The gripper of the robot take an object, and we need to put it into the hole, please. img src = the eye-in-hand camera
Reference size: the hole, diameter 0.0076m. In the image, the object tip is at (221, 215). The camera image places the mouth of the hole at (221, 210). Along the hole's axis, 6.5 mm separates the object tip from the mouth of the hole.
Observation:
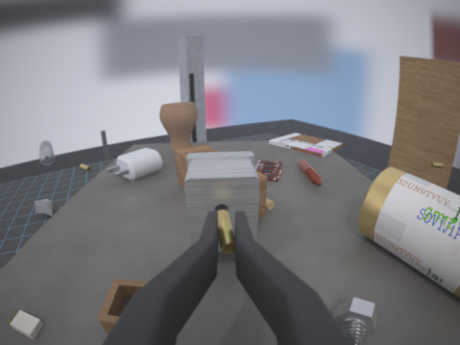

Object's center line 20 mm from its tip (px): (227, 244)
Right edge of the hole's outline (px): (228, 210)
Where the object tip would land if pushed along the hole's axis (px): (221, 208)
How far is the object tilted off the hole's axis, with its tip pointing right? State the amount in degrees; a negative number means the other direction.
-5.1
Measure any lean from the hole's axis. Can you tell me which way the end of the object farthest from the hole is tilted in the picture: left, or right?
Right
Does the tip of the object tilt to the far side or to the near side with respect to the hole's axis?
Near side
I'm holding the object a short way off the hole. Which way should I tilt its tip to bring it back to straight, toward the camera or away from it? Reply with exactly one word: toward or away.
away
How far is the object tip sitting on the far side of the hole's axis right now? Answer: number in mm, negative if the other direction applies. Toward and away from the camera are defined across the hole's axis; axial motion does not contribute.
-1.2
